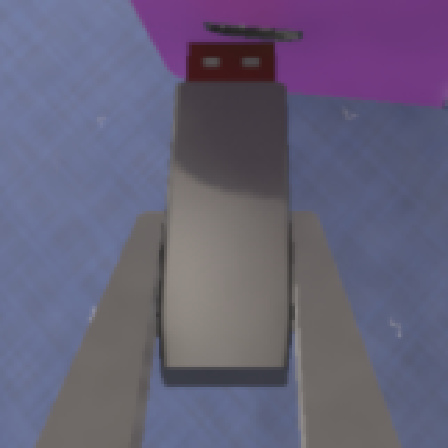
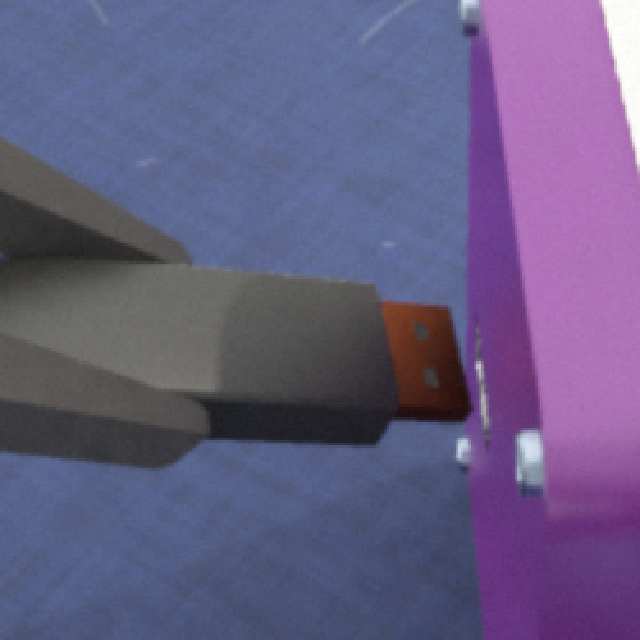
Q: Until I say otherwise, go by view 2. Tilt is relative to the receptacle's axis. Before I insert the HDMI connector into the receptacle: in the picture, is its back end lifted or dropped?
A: Lifted

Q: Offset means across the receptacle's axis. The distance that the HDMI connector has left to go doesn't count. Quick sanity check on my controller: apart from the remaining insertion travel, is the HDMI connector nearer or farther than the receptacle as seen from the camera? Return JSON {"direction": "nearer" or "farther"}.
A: {"direction": "farther"}

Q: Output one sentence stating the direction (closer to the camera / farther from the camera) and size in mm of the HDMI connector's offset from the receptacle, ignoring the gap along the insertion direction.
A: The HDMI connector is 3.0 mm farther from the camera.

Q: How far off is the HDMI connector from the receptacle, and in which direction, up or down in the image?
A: 1.8 mm up

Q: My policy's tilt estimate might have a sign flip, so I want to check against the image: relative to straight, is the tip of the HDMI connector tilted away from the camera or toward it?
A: The tip is tilted away from the camera.
